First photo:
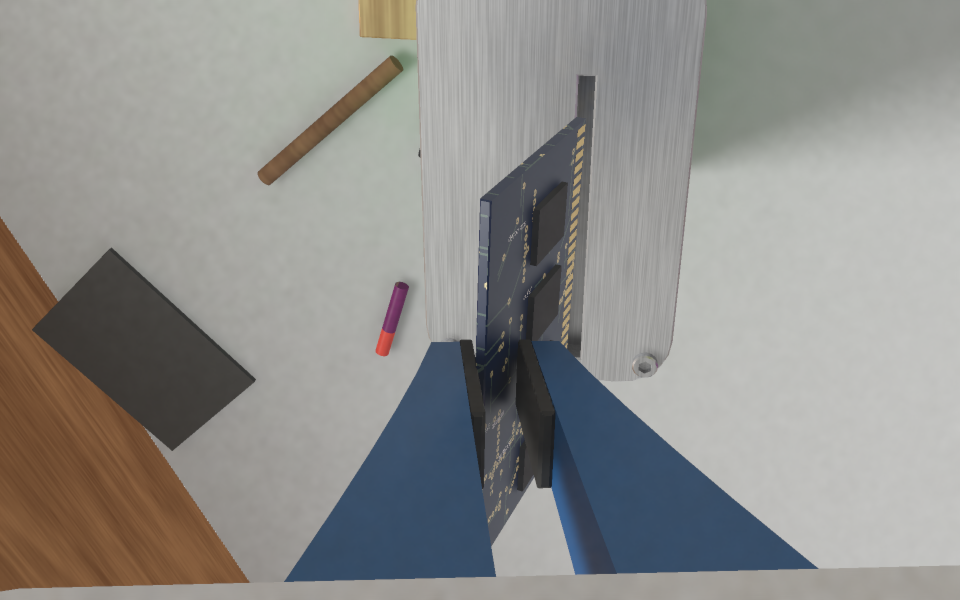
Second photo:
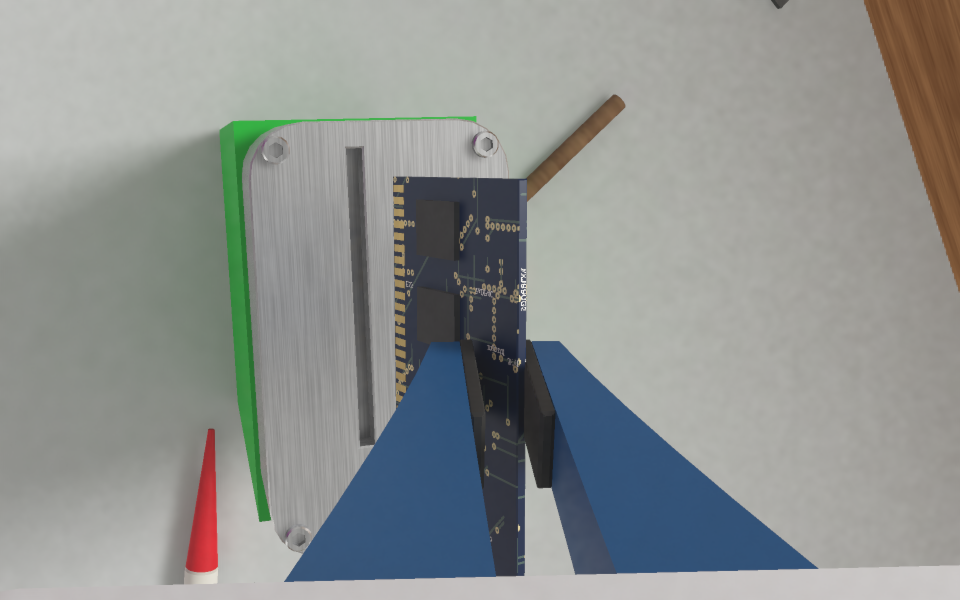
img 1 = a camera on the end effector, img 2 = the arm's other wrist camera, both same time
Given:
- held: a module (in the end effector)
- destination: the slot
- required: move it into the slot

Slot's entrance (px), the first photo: (579, 227)
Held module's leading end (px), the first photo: (567, 290)
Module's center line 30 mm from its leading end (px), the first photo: (499, 377)
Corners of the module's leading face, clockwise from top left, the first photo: (576, 122), (586, 124), (560, 431), (552, 428)
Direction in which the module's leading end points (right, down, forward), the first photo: [0.41, -0.43, 0.81]
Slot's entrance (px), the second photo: (361, 300)
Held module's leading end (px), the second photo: (398, 354)
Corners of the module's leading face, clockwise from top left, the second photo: (392, 182), (400, 182), (404, 518), (396, 520)
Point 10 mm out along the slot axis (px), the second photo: (369, 308)
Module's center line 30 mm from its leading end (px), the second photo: (493, 389)
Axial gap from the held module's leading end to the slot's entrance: 36.4 mm
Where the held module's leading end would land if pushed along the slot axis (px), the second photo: (362, 319)
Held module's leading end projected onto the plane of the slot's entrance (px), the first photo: (579, 210)
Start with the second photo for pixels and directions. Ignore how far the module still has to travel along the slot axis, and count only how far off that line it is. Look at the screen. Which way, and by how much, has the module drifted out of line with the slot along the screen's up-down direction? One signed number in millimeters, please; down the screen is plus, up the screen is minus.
+3.9 mm
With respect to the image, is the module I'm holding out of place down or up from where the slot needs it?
down
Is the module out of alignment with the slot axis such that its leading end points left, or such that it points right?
Left
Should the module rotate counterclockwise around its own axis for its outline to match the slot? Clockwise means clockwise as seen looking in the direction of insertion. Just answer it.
Yes
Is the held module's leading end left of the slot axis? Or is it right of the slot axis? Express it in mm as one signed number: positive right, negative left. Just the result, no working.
+0.3
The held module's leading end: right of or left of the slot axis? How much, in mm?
Right, 0.3 mm
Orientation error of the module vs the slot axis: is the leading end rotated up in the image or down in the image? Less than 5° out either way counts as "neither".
neither
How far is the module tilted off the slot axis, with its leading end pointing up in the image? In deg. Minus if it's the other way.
-0.9
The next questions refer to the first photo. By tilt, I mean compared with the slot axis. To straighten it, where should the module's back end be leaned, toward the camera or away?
It should be leaned toward the camera.
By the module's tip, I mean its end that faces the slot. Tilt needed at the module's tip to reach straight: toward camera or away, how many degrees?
Away, 1.8°
